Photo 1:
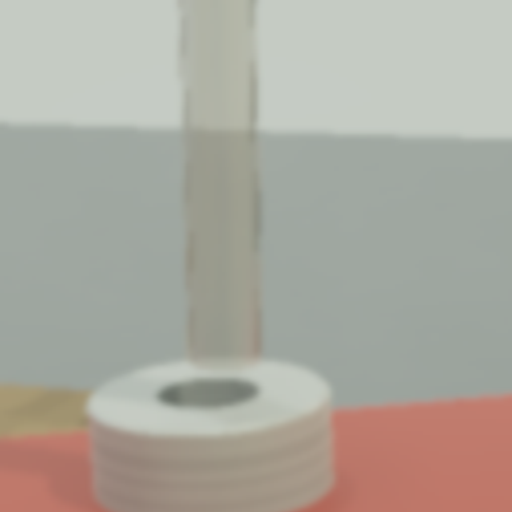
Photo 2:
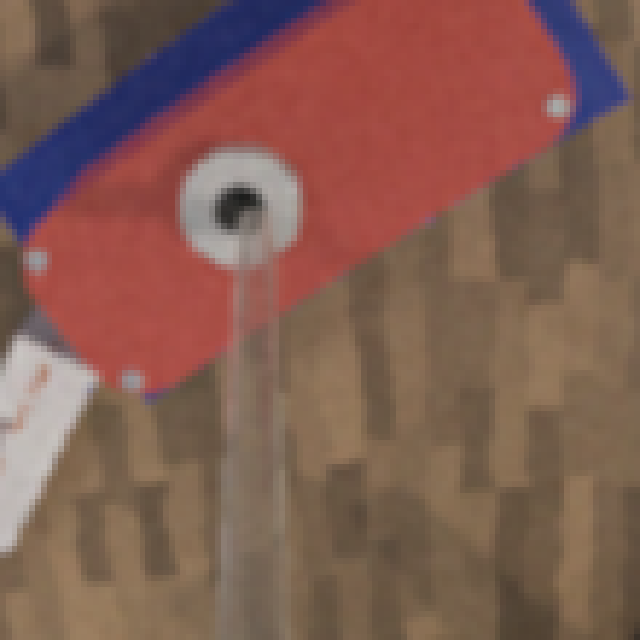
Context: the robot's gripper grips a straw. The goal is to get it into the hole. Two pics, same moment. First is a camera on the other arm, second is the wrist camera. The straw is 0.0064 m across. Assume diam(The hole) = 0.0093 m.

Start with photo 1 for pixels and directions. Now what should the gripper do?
Tilt the straw's tail end 2° left and 3° to the far side, pivoting on its tip. Shift the straw 2 mm left and 3 mm to the far side. Then slide it straight in.
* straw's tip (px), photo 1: [225, 359]
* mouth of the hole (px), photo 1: [208, 392]
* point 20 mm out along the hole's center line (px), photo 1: [193, 168]
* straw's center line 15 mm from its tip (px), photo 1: [221, 190]
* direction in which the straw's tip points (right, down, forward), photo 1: [0.02, 0.93, 0.36]
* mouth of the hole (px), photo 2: [239, 210]
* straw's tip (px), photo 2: [255, 225]
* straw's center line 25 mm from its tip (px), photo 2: [255, 270]
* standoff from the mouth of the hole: 4 mm
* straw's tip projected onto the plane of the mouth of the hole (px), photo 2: [257, 220]
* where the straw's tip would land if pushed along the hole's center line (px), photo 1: [228, 401]
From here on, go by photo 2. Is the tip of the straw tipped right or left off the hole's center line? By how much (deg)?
4° left
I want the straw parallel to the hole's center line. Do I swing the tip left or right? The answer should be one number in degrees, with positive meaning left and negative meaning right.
-4
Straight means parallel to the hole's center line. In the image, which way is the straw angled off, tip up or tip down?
Tip up
